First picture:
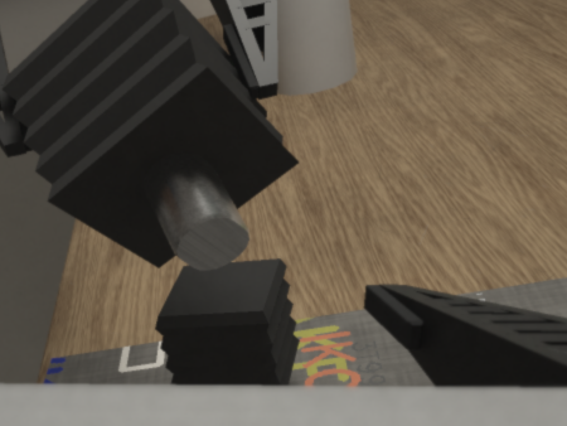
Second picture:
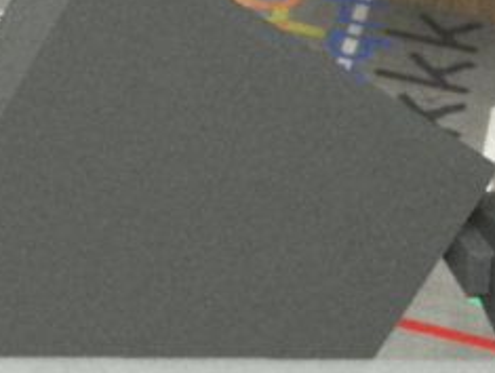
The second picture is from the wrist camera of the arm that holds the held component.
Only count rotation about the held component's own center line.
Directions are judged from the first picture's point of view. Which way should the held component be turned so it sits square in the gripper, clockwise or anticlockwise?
Clockwise
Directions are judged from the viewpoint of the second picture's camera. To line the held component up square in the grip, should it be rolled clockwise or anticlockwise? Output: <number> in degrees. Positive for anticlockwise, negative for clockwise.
+31
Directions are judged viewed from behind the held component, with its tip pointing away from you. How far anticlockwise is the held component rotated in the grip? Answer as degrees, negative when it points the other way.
-31
